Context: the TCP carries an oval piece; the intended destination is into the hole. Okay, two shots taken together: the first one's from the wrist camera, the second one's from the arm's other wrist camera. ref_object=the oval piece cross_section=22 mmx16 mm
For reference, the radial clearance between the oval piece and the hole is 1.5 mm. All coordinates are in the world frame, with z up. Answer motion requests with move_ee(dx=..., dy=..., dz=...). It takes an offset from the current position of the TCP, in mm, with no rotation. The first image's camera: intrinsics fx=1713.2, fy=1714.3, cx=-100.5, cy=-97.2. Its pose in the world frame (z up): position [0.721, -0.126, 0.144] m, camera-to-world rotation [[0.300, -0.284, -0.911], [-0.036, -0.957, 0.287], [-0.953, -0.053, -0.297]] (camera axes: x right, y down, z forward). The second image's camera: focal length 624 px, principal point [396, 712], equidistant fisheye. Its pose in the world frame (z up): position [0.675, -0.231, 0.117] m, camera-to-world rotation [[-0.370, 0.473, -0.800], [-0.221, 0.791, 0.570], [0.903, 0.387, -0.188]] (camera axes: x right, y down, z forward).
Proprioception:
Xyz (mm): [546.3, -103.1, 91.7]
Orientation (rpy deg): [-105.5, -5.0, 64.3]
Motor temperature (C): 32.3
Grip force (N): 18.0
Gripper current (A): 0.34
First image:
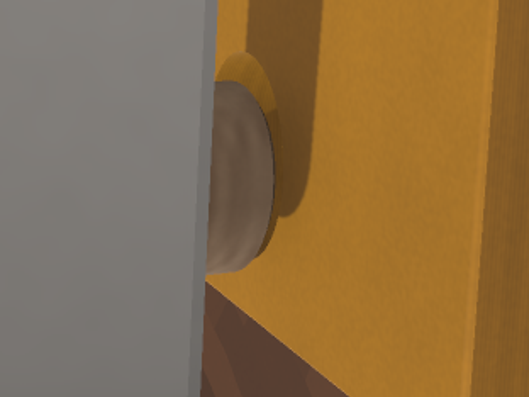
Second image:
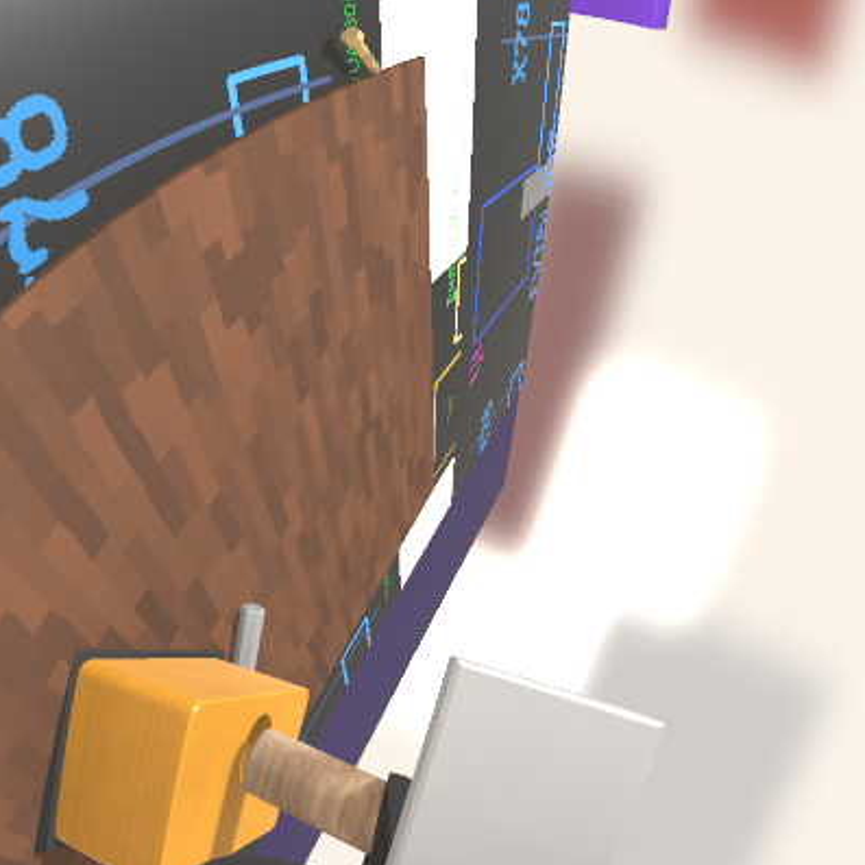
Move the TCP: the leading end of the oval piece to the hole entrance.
move_ee(dx=-6.9, dy=3.4, dz=-4.7)
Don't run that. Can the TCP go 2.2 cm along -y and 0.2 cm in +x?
move_ee(dx=2.0, dy=-22.0, dz=0.0)
